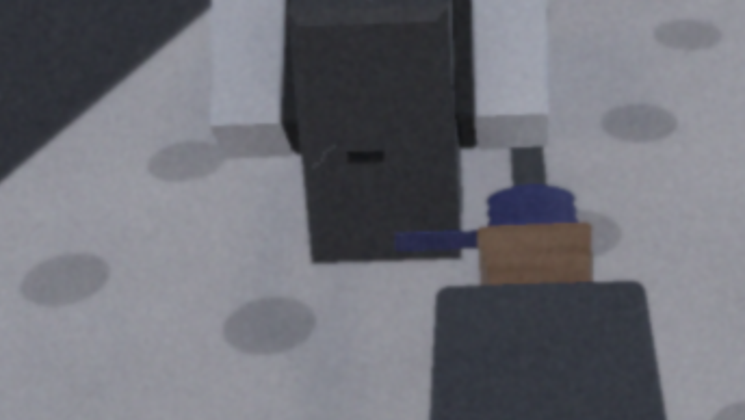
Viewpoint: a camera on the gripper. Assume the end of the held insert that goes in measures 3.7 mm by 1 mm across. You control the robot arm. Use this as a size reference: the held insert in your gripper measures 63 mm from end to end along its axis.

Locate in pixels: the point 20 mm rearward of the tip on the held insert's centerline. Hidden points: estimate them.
[535, 248]

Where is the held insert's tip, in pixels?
[526, 150]

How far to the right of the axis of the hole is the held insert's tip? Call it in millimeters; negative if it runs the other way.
18.0

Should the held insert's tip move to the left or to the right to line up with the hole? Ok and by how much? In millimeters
Left, 18.0 mm

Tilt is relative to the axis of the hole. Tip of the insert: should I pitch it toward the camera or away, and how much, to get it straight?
Toward, 2°

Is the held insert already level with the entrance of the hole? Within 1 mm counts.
No

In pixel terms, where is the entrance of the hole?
[365, 157]

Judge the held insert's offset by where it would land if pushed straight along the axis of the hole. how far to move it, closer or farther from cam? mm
farther, 4.1 mm

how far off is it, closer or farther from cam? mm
closer, 4.1 mm

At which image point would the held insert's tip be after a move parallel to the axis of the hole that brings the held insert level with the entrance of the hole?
[525, 132]

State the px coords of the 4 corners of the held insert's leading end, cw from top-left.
[509, 147], [543, 145], [543, 154], [510, 155]
